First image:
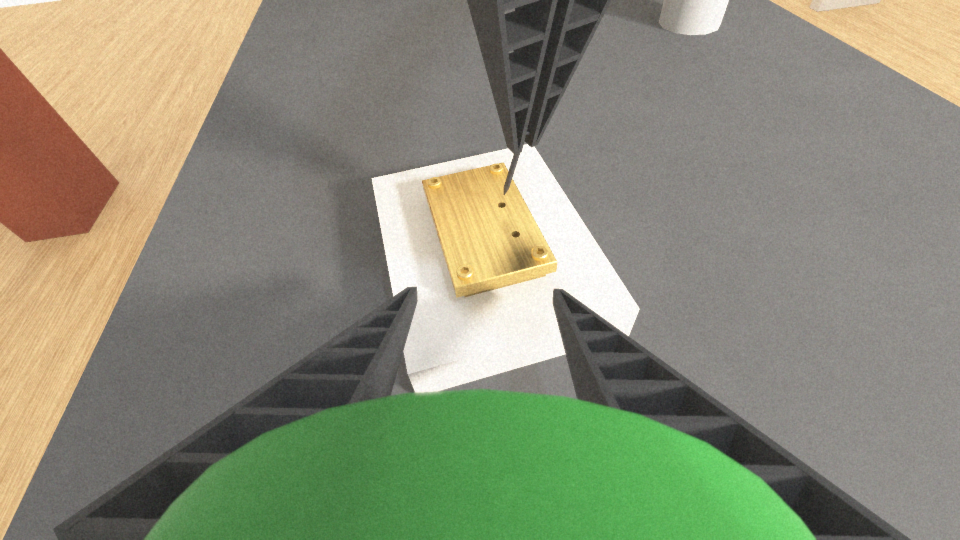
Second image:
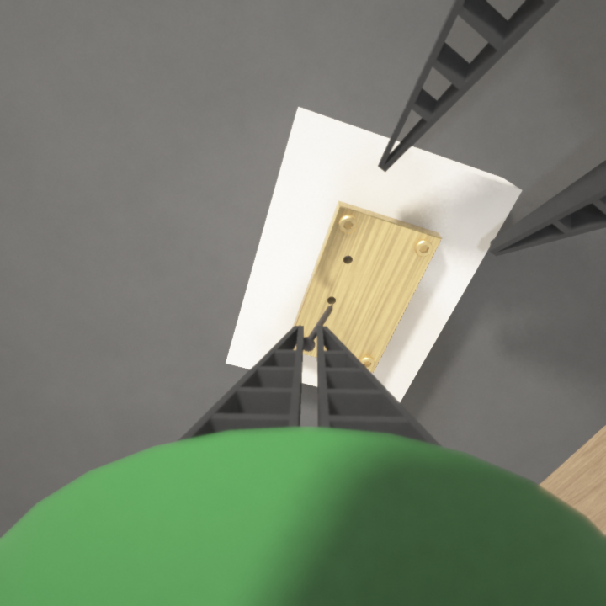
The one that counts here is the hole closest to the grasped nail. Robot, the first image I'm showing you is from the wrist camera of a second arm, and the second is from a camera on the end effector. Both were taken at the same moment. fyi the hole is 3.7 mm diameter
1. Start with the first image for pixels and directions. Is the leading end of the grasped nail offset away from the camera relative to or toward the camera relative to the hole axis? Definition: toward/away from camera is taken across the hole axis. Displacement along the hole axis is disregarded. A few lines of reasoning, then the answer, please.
The first image: tip at (504, 195), hole at (501, 205)
The second image: tip at (332, 304), hole at (331, 300)
Let g be the gap along the axis, d the offset away from the first image's camera, and s the offset to the right in the first image
s ≈ 1.1 mm
In the first image it looks 4.2 mm out along the axis: 0.75 g + 0.66 d = 4.2
In the second image it looks 0.3 mm across the axis (right is positive): -0.64 d - 0.77 s = 0.3
Solving: g = 7.2 mm, d = -1.8 mm
Final answer: Toward
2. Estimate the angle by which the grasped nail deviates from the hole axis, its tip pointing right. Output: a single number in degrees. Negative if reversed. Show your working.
Tip at (504, 195)
10 mm back along its center line: (510, 175)
If it were straight, that would be at (503, 176)
The difference has a component of 6.7 px right
At about 2.39 px/mm, that's 6.7 / 2.39 = 2.8 mm
Its rear end leans asin(2.8 / 10) = 16° that way, so its tip points left
Final answer: -16
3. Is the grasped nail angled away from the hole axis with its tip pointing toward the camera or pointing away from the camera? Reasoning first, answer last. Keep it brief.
Tip at (504, 195)
10 mm back along its center line: (510, 175)
If it were straight, that would be at (503, 176)
The difference has a component of 2.4 px away from the camera
At about 1.5 px/mm, that's 2.4 / 1.5 = 1.6 mm
Its rear end leans asin(1.6 / 10) = 9° that way, so its tip points toward the camera
Final answer: Toward
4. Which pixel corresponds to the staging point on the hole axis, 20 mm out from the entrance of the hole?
(500, 168)
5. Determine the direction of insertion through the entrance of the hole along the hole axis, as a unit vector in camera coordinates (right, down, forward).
[0.06, 0.65, 0.76]
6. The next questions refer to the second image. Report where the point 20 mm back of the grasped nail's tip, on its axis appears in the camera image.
(316, 329)
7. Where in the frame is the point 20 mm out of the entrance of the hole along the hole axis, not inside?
(333, 326)
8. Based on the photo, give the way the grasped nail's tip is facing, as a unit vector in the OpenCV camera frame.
[0.34, -0.44, 0.83]
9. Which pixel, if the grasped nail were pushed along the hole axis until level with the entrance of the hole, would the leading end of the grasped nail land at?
(331, 296)
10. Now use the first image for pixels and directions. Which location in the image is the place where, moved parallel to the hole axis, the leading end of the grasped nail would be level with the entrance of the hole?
(504, 207)
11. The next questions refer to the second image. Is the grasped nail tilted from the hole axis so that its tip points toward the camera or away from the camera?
Away
